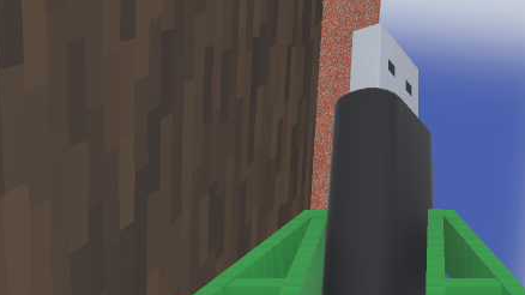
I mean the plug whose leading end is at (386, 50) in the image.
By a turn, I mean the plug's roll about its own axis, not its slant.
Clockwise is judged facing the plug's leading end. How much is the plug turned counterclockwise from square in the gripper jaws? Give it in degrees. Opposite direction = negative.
-25

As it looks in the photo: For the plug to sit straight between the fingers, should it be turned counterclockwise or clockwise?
clockwise

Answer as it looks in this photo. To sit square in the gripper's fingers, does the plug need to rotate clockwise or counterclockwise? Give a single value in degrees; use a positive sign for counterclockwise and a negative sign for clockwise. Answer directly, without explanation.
-25
